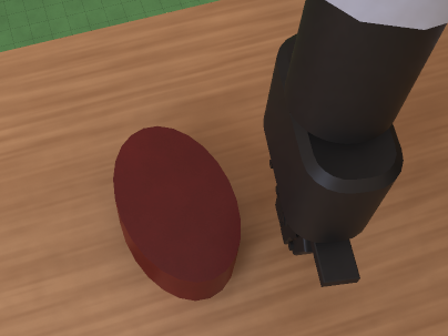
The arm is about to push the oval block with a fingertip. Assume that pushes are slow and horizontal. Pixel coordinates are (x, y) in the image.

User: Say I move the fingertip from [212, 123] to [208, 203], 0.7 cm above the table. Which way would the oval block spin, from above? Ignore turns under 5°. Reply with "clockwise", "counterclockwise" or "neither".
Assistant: clockwise
